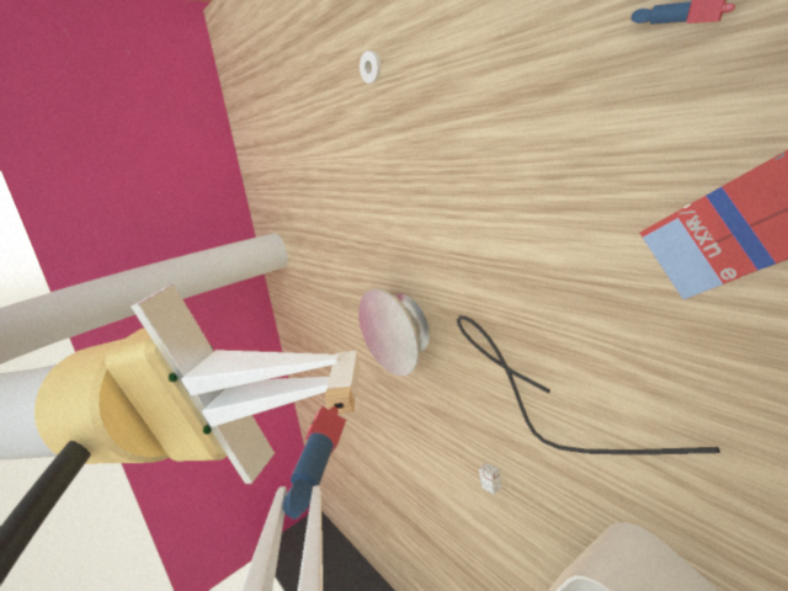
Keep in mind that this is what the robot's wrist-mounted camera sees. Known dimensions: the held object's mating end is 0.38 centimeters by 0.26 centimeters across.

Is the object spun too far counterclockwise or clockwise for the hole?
Clockwise
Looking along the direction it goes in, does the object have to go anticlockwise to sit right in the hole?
Yes
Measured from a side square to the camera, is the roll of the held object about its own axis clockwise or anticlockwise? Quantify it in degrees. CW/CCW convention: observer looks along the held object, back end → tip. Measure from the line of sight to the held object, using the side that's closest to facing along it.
Can't tell exactly from this view: probably between 43° clockwise and 5° clockwise. A closer look or another angle would help.
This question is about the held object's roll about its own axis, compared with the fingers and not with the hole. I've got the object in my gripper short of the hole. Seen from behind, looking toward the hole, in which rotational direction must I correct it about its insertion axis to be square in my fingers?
Counter-clockwise
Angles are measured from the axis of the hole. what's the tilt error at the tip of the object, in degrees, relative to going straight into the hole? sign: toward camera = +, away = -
-3°
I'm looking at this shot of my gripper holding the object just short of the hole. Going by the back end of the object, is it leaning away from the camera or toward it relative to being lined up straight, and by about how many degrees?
Toward the camera, 3°
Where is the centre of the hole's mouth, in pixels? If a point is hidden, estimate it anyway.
(338, 405)
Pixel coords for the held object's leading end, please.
(334, 408)
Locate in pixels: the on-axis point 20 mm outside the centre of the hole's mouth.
(331, 443)
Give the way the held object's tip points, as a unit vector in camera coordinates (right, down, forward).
[0.12, -0.36, 0.93]
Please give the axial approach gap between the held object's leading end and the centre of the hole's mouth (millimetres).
2 mm
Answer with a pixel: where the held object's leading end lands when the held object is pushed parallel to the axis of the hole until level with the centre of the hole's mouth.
(335, 404)
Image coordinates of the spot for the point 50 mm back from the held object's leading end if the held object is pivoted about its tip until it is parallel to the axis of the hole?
(311, 524)
